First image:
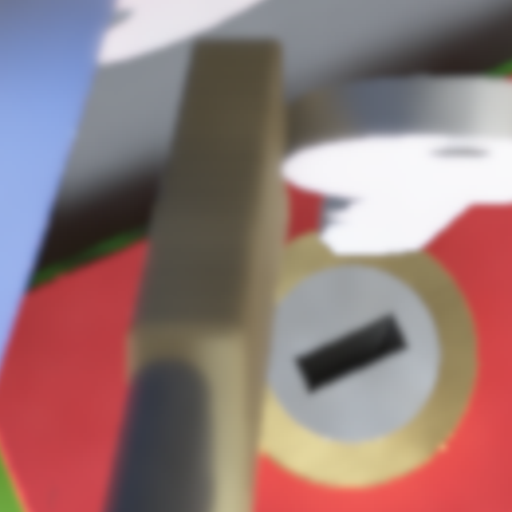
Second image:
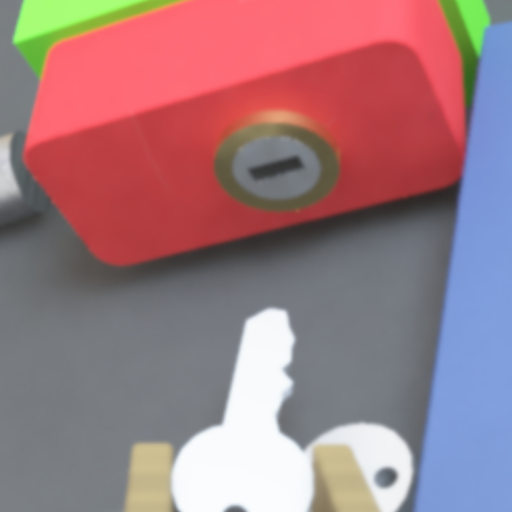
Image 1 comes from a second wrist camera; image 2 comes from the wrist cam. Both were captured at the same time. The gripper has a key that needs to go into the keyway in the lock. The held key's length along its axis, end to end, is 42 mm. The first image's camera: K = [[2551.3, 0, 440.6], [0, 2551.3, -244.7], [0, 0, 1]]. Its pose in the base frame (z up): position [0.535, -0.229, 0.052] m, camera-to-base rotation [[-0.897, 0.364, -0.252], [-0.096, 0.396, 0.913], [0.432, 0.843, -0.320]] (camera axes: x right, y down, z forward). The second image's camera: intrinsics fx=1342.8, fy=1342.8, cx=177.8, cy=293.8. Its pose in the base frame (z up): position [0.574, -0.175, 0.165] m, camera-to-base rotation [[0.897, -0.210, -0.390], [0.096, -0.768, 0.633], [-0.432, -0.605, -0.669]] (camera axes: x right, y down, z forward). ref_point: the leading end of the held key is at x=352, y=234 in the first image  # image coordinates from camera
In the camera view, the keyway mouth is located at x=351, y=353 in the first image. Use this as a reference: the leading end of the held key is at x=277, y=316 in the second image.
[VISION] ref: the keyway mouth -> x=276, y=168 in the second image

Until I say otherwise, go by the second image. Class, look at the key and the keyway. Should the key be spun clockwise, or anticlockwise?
anticlockwise
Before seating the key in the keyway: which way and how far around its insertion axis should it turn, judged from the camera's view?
counterclockwise 26°
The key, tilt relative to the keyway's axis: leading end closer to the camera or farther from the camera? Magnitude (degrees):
farther, 3°
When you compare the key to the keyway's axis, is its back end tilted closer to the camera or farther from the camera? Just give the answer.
closer
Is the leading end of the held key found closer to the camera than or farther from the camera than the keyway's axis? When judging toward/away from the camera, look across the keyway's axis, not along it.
farther
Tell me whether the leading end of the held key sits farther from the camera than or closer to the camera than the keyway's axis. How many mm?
farther, 3.4 mm
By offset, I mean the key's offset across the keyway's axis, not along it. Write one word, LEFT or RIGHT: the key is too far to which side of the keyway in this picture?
RIGHT
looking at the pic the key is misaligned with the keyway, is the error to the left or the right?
to the right
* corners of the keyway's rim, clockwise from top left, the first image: x=292, y=358, x=393, y=311, x=410, y=348, x=309, y=395
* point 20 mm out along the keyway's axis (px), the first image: x=368, y=304
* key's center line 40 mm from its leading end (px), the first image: x=467, y=115
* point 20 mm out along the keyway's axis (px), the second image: x=269, y=259
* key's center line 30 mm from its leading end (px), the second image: x=244, y=475
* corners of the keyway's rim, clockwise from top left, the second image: x=246, y=168, x=298, y=154, x=305, y=168, x=254, y=181
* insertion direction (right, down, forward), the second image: [0.10, -0.77, 0.63]
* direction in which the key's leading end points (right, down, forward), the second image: [0.20, -0.72, 0.66]
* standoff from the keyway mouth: 28.3 mm
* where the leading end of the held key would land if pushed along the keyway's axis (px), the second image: x=285, y=183
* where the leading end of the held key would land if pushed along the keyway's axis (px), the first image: x=330, y=311
